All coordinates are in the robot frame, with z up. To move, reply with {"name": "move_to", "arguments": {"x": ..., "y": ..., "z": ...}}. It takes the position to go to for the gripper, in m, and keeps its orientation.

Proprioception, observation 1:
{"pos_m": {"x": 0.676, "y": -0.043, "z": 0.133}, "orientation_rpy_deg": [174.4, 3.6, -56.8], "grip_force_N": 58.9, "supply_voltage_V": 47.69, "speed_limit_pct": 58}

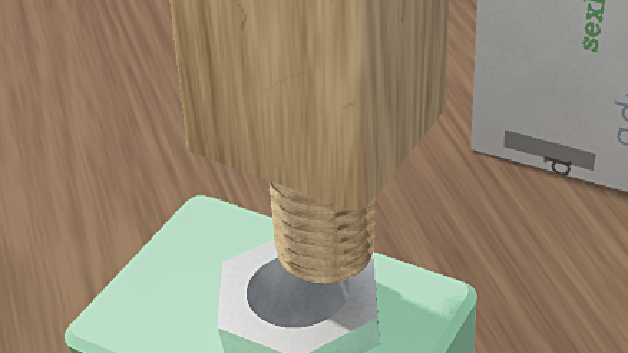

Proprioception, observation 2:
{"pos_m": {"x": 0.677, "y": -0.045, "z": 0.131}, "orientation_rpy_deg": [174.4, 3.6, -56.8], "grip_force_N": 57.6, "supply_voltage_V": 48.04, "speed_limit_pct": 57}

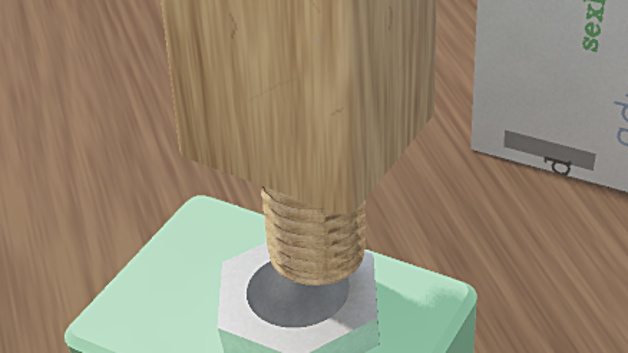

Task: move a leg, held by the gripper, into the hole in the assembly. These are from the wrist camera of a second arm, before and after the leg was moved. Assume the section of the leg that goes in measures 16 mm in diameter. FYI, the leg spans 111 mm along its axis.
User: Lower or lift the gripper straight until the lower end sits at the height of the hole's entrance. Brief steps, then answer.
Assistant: Now at {"x": 0.677, "y": -0.045, "z": 0.131}
Move by {"x": 0.000, "y": 0.000, "z": -0.004}
x: 0.677 + 0.000 = 0.677
y: -0.045 + 0.000 = -0.045
z: 0.131 - 0.004 = 0.127
=> {"name": "move_to", "arguments": {"x": 0.677, "y": -0.045, "z": 0.127}}
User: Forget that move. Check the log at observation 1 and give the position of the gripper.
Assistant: {"x": 0.676, "y": -0.043, "z": 0.133}
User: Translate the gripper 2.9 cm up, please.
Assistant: {"name": "move_to", "arguments": {"x": 0.677, "y": -0.045, "z": 0.160}}
